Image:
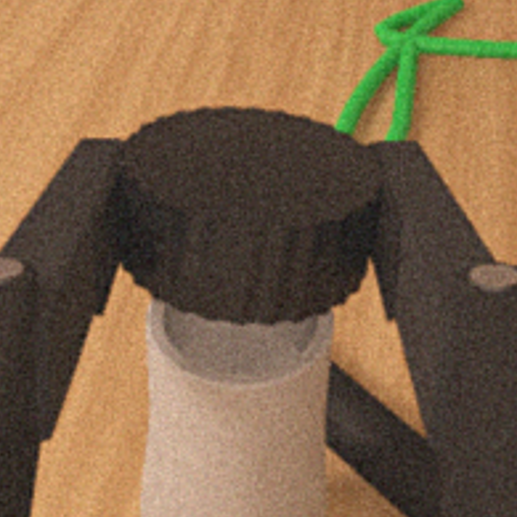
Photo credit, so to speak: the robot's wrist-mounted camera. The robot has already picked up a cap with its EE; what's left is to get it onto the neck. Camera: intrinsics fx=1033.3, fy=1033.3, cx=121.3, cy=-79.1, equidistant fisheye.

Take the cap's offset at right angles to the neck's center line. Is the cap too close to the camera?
No.
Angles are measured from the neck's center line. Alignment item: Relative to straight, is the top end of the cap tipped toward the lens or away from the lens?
The top end is tipped 10° away from the lens.
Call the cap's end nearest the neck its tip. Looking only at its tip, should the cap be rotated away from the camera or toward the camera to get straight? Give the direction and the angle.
Away from the camera, 10°
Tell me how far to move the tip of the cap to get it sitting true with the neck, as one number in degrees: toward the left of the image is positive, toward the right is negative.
-5°
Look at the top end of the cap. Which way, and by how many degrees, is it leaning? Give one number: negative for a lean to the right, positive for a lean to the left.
-5°
